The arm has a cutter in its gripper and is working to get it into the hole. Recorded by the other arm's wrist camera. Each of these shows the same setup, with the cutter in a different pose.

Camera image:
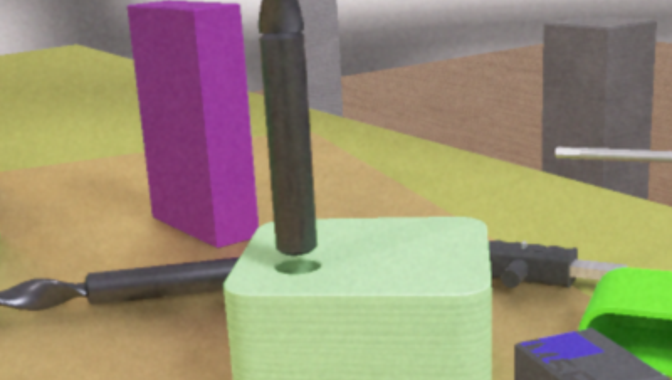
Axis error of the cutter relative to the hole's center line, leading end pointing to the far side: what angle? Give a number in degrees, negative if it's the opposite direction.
0
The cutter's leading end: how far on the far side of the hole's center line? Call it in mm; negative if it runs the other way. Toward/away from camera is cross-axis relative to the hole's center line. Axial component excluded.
0

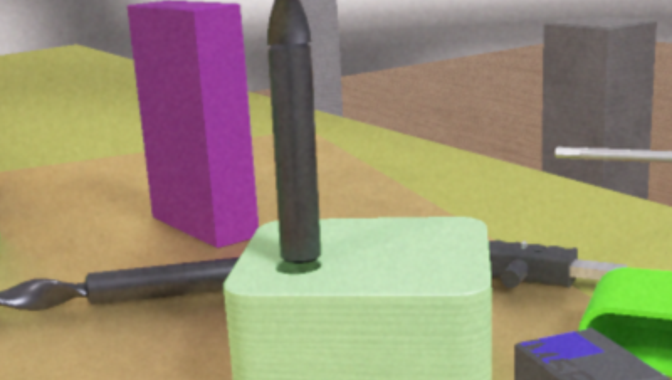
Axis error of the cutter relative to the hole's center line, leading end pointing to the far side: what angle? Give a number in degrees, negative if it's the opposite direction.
-5
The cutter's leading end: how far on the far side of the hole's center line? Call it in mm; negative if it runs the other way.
3

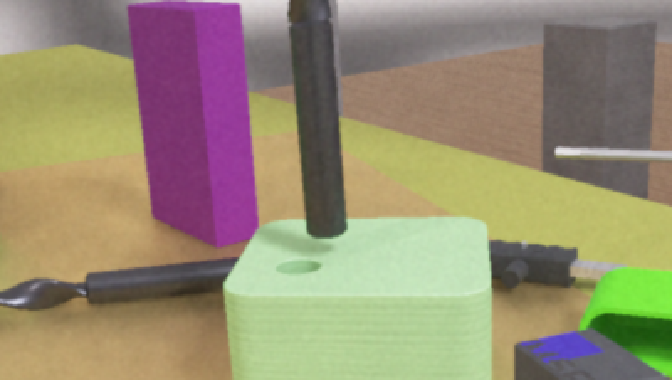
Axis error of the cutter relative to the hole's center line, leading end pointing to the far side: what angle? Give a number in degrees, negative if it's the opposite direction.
-3
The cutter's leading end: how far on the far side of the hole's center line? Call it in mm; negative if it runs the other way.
8

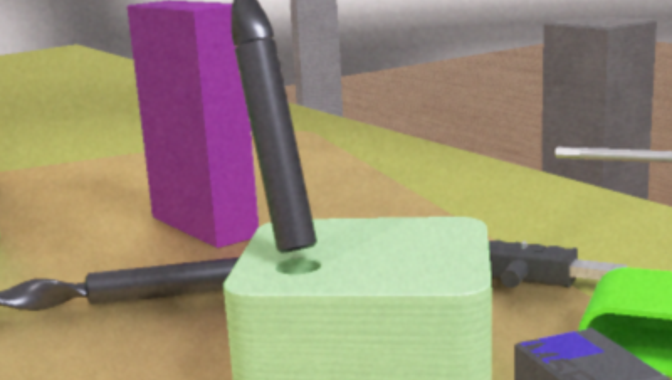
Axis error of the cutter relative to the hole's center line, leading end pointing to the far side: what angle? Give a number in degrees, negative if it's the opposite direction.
-18
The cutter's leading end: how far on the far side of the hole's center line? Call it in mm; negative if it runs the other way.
3

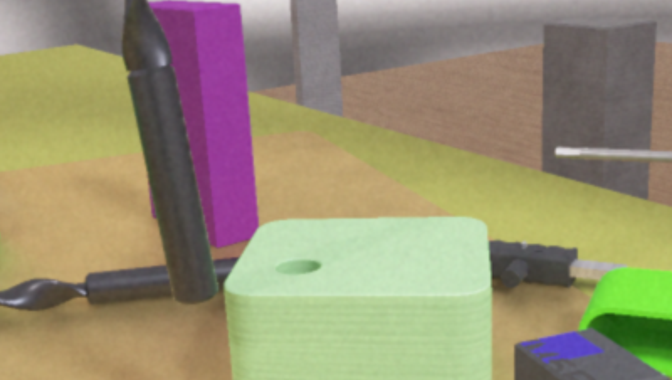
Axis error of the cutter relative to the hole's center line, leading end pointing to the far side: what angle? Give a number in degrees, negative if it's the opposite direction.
-5
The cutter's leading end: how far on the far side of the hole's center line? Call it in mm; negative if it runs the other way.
-18

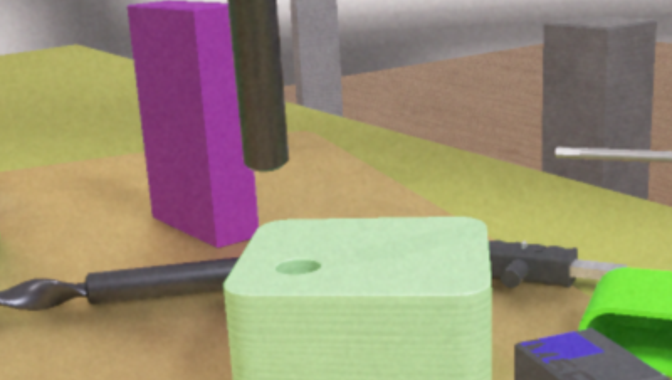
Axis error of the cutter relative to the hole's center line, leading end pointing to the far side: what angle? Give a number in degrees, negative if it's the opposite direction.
9
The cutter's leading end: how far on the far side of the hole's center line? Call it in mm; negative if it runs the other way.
-10

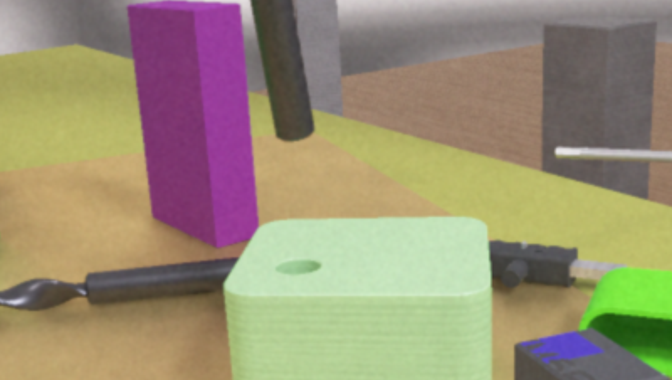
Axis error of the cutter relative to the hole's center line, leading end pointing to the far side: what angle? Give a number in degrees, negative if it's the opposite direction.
5
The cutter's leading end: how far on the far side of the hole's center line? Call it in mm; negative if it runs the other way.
24

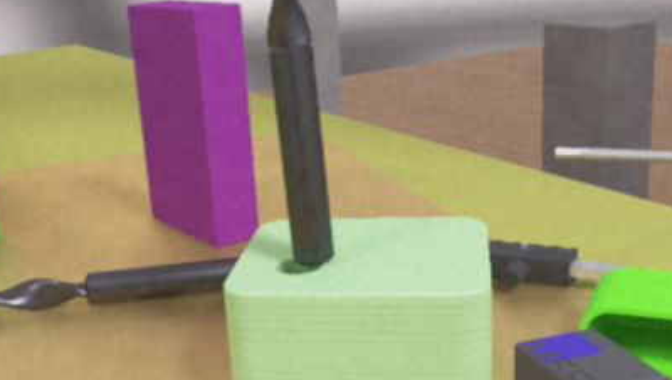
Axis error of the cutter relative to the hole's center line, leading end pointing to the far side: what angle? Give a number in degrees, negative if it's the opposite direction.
-3
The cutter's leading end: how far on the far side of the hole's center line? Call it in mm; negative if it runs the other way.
2
